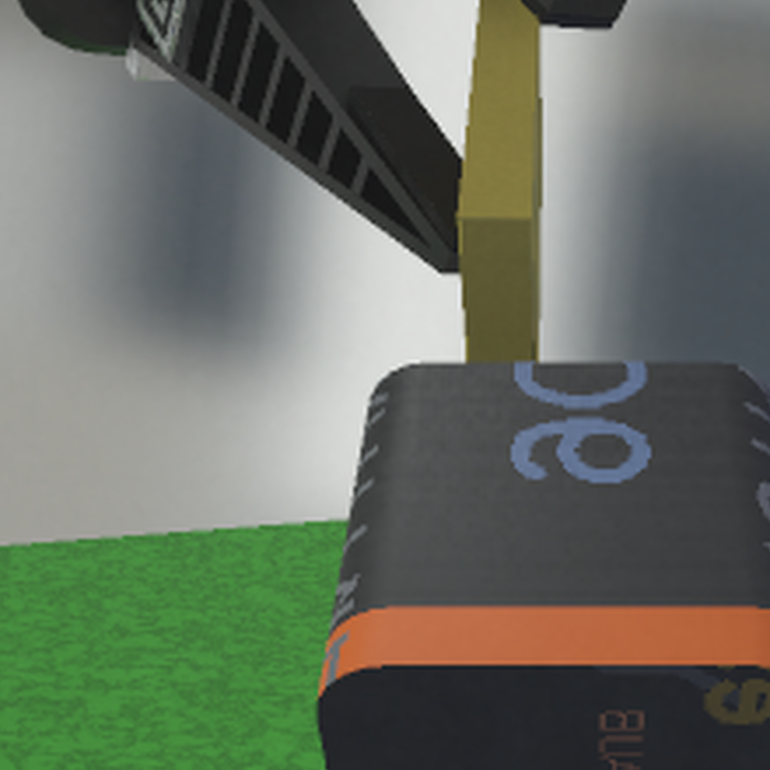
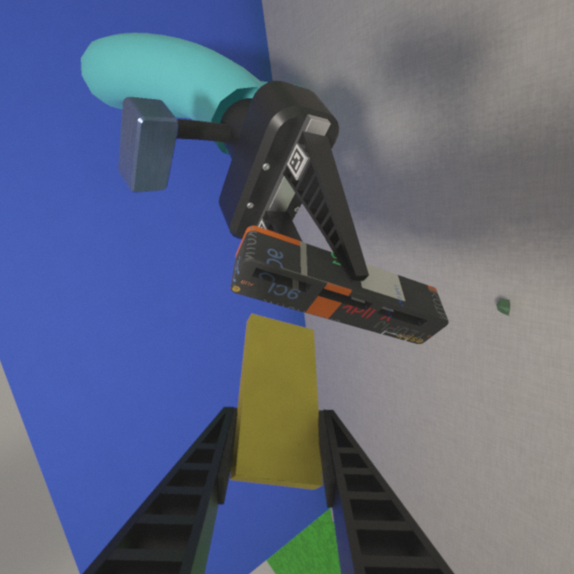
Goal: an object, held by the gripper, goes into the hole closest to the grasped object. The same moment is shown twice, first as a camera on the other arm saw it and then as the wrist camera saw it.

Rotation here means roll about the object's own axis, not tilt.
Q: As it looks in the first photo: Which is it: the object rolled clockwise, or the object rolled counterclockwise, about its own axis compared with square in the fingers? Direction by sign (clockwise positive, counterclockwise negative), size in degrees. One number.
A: -21
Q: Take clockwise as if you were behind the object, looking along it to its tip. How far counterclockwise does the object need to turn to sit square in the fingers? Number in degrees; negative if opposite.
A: +21
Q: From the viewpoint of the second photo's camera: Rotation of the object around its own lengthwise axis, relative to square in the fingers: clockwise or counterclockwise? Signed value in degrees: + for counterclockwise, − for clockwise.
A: -21
